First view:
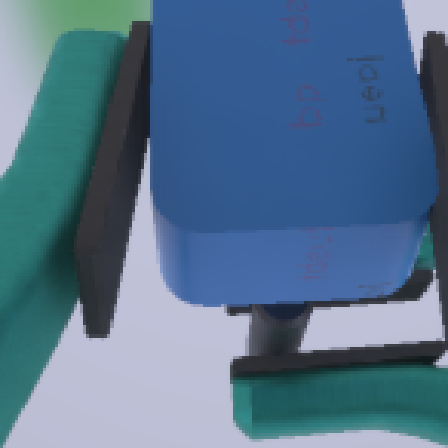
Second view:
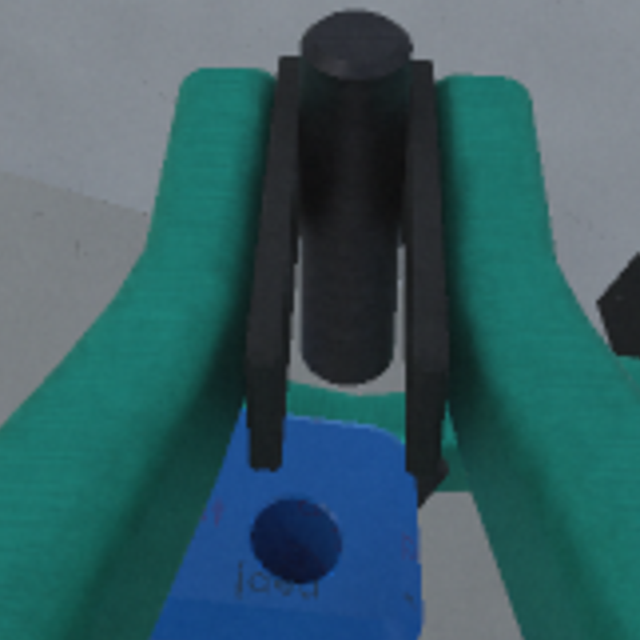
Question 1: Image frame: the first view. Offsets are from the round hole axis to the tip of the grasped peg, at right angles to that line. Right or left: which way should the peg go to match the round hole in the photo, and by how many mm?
Right, 1.4 mm
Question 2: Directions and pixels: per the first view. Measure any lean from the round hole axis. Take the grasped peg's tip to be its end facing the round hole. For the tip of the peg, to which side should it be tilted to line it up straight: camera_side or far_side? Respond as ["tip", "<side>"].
["tip", "far_side"]
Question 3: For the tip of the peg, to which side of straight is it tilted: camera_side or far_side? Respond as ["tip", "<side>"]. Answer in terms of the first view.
["tip", "camera_side"]
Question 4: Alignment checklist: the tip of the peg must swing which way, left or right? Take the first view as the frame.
left
